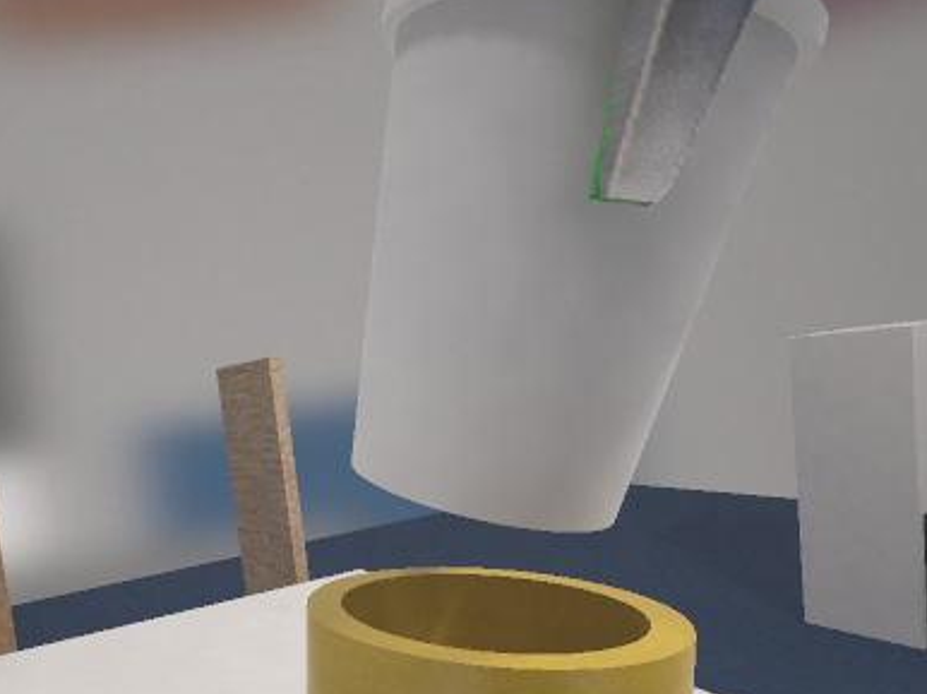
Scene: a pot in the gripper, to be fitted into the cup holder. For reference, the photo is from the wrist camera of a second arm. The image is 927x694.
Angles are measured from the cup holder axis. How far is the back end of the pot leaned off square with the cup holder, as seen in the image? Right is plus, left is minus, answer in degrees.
11°
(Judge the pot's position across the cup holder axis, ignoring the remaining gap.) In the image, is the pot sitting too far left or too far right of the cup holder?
Left
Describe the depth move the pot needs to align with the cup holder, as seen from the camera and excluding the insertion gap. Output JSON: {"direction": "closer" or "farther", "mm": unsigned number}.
{"direction": "closer", "mm": 4.0}
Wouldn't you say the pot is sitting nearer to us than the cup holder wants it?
No
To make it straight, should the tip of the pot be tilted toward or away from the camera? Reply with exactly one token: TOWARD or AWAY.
TOWARD
